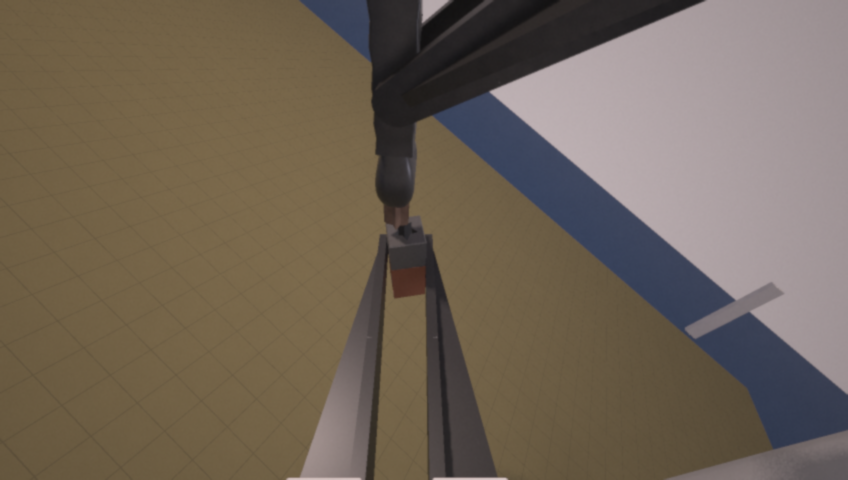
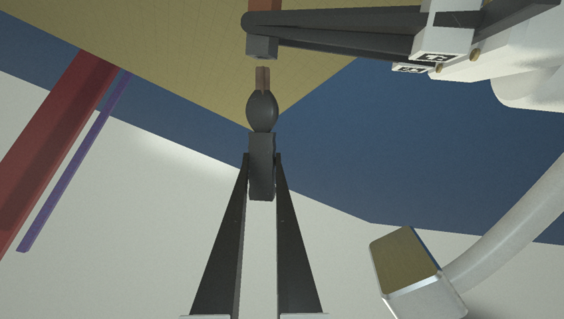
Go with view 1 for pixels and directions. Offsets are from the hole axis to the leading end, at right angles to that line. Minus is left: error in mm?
-2.8 mm
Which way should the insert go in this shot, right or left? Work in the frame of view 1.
It should go right.
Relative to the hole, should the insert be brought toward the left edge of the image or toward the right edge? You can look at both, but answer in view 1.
It should be brought toward the right edge.
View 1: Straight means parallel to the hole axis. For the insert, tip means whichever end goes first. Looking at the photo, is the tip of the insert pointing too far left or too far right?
It's pointing too far left.
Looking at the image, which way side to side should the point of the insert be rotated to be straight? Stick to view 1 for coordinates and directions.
Right
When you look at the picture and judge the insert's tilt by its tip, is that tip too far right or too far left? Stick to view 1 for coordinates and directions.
The tip is too far left.
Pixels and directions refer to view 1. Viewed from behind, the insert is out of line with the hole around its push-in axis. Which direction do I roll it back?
Counterclockwise
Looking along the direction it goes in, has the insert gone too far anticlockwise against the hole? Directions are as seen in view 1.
No
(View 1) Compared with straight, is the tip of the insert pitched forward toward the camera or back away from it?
The tip is pitched back away from the camera.
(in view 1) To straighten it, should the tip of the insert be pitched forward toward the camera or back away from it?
The tip should be pitched forward toward the camera.
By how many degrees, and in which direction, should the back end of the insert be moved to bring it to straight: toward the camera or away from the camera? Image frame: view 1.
5°, away from the camera
